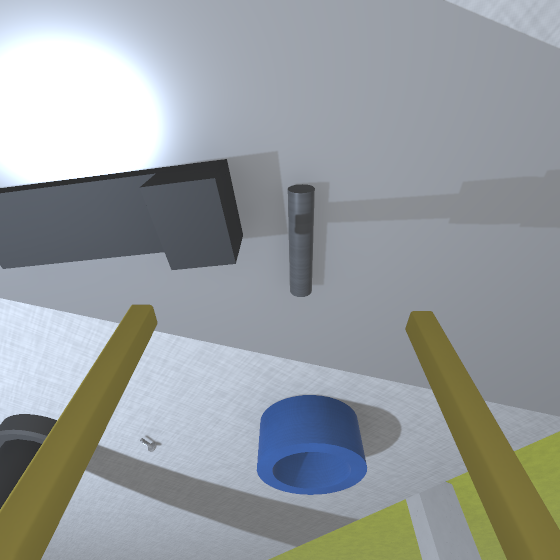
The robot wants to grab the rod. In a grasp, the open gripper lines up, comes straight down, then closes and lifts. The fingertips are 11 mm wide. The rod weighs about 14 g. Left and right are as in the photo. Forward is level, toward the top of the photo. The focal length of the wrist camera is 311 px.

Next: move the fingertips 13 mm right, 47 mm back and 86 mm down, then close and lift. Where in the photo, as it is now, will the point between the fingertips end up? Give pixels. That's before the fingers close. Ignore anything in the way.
(301, 286)

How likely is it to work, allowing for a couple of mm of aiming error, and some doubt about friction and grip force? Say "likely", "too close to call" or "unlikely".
likely

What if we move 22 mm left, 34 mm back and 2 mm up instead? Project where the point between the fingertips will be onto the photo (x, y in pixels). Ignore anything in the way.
(233, 373)

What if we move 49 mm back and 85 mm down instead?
(282, 288)
